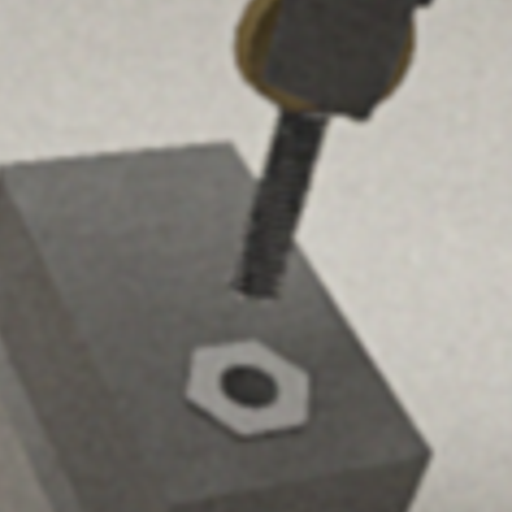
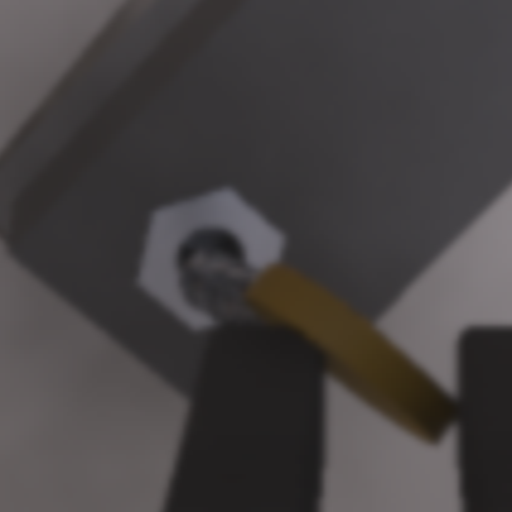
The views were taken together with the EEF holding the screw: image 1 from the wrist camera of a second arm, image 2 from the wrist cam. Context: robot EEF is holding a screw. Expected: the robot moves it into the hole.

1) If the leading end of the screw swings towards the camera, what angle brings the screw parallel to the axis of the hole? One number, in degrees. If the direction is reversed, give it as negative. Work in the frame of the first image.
-20.5

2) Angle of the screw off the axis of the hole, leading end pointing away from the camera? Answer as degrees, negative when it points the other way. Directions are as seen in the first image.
-20.5

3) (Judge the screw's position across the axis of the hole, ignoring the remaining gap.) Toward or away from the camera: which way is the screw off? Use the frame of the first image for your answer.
Toward the camera

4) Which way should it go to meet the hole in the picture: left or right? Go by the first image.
Right
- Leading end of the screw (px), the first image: (252, 292)
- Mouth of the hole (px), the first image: (249, 386)
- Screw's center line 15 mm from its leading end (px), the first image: (298, 136)
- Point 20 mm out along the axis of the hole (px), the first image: (300, 224)
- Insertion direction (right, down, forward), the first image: [-0.24, 0.74, 0.62]
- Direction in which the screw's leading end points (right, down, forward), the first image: [-0.28, 0.91, 0.31]
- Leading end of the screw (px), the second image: (206, 279)
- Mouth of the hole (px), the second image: (211, 259)
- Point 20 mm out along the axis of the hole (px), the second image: (232, 341)
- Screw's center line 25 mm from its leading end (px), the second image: (364, 360)
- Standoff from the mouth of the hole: 11.7 mm
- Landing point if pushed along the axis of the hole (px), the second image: (196, 236)
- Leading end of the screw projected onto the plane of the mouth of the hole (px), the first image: (223, 384)
